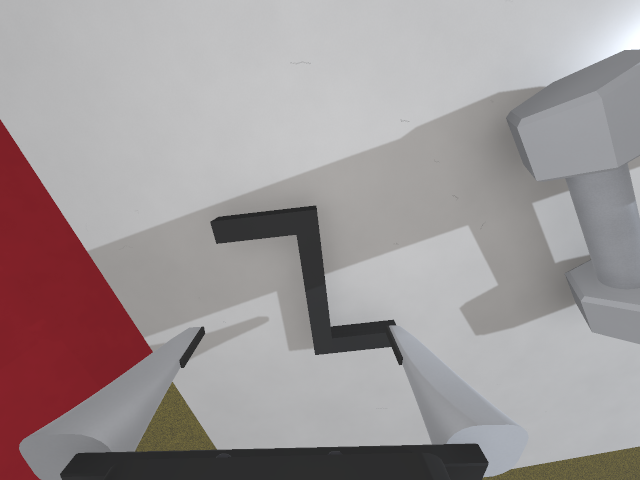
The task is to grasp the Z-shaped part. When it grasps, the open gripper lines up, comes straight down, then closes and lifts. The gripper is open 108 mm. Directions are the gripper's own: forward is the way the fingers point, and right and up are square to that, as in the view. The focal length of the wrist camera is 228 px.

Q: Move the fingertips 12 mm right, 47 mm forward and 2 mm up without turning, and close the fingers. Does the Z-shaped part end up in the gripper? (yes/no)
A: yes

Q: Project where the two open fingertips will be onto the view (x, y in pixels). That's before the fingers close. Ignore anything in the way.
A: [246, 285] and [383, 285]

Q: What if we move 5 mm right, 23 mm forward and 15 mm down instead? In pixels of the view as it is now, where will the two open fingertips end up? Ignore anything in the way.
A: [230, 324] and [381, 323]

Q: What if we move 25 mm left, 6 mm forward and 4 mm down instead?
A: [169, 328] and [343, 326]

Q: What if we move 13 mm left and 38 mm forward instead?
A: [209, 294] and [353, 293]
